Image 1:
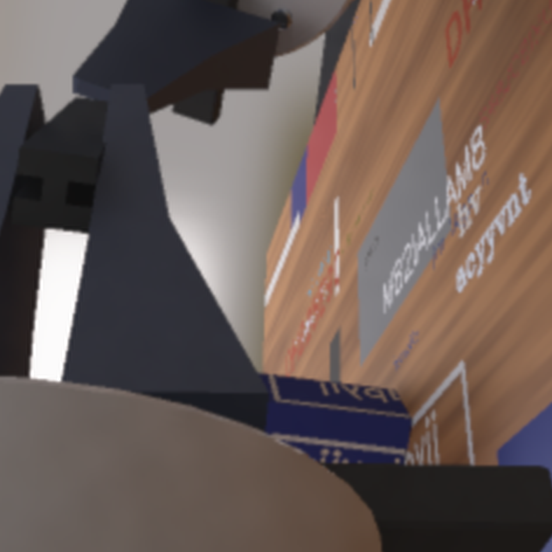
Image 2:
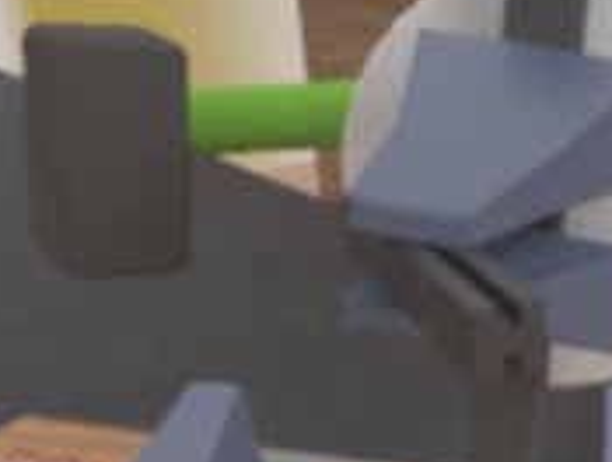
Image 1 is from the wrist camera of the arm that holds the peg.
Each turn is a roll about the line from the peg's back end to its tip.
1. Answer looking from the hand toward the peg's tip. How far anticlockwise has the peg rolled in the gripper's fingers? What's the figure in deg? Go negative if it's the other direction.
-7.9
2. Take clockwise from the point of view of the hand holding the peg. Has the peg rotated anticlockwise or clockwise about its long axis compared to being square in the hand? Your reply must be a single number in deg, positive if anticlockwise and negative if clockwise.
-7.9
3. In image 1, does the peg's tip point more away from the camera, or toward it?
away
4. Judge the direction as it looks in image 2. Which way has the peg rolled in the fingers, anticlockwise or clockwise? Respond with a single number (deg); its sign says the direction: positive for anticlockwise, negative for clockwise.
7.9
